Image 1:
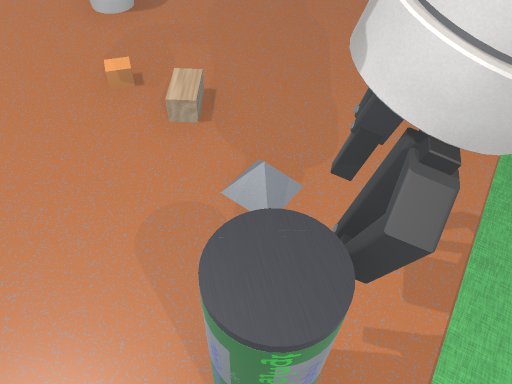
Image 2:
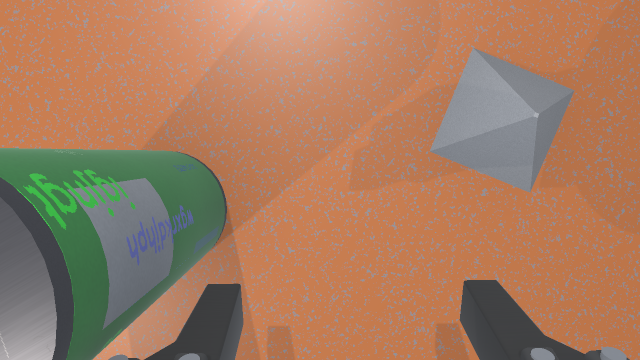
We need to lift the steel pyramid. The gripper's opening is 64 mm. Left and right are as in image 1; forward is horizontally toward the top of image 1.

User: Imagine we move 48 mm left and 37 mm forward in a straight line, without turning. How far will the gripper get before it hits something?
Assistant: About 9 mm
